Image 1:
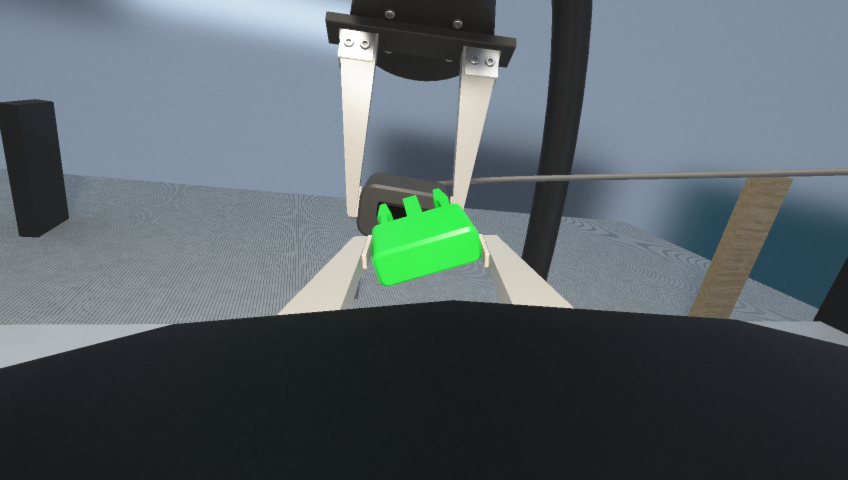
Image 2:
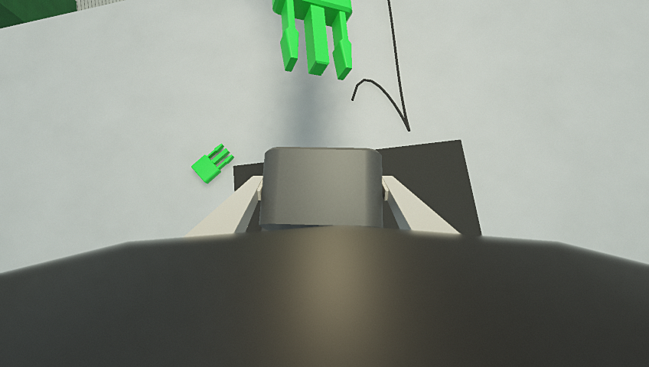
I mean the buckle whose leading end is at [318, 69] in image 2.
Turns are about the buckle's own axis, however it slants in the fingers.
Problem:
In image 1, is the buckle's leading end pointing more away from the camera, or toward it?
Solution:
away

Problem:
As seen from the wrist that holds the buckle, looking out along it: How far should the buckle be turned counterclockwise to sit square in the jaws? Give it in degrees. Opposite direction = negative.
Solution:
-14

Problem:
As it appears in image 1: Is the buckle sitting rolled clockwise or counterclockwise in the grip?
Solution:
counterclockwise
